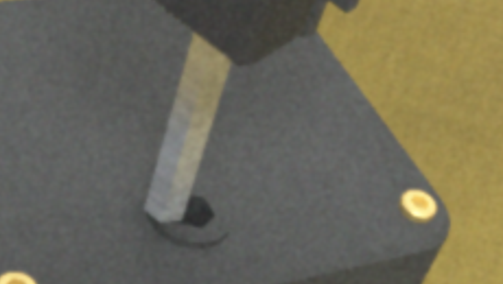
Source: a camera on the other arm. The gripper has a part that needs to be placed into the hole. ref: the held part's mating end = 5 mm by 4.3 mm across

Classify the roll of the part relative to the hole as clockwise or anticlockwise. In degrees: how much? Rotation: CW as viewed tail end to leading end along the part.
Anticlockwise, 23°
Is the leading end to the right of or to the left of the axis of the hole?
Left
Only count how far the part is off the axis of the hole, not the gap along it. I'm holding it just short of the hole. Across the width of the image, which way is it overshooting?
To the left.
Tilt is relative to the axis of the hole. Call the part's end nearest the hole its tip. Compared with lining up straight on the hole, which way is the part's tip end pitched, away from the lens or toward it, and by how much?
Away from the lens, 2°
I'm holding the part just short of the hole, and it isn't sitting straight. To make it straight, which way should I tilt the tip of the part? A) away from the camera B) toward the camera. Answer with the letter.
B
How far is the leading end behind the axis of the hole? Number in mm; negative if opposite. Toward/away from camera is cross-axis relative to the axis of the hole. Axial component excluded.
-2.3
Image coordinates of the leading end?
(164, 208)
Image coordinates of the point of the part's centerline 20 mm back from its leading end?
(203, 78)
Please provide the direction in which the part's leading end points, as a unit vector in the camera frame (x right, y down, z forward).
[-0.24, 0.64, 0.73]
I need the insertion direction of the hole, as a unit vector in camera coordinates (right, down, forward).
[-0.26, 0.66, 0.70]
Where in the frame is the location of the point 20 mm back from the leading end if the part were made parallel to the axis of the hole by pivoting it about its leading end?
(207, 75)
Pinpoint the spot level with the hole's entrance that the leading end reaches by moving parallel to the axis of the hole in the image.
(162, 215)
